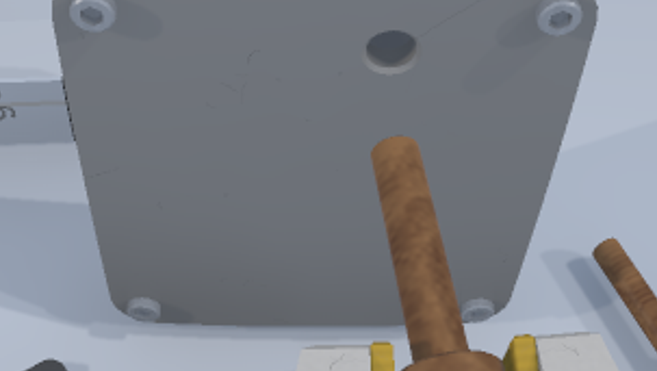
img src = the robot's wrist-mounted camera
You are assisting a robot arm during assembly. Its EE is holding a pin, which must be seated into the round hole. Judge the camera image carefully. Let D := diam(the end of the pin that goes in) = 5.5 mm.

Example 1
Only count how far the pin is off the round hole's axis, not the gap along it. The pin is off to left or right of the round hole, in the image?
Left
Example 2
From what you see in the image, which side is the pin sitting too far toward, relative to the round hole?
The left
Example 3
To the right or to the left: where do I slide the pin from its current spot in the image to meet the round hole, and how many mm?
To the right, 0.9 mm
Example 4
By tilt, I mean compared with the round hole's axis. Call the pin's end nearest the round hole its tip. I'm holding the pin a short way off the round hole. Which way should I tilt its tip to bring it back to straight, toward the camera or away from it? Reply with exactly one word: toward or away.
away
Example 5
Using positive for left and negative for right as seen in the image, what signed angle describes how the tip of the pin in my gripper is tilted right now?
5.6°
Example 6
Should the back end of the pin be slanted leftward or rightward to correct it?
It should be slanted leftward.
